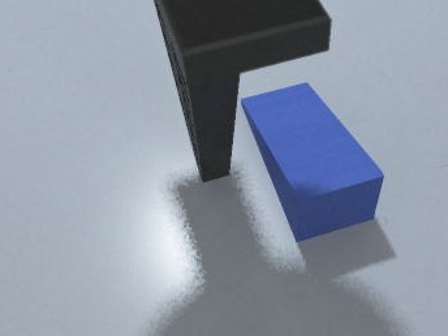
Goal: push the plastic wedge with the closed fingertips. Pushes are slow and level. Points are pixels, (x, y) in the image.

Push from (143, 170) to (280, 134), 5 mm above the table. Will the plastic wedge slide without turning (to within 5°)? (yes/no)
no
